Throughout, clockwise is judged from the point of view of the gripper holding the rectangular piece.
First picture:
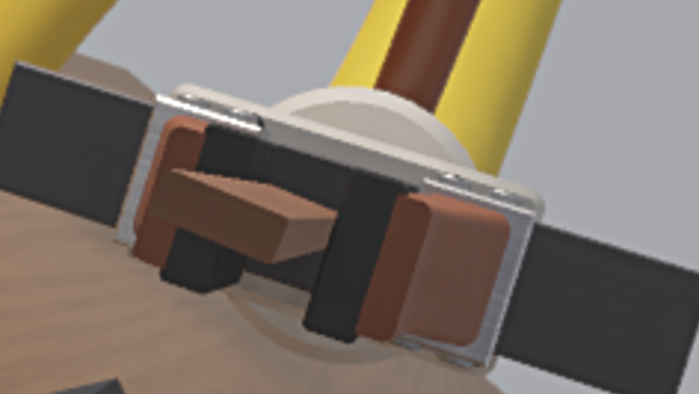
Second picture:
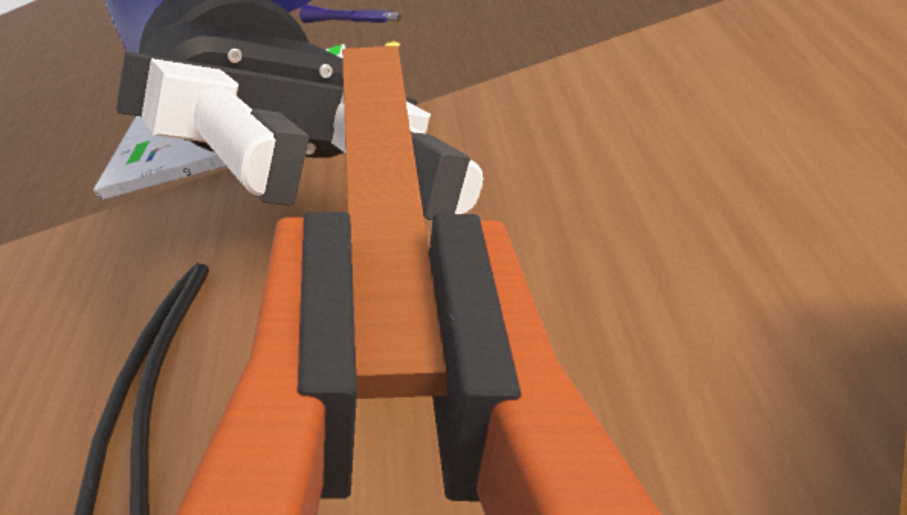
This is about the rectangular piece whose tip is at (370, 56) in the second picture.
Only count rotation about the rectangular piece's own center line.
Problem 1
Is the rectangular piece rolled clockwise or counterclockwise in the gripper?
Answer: Counterclockwise
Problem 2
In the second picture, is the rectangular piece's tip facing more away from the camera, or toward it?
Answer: Away
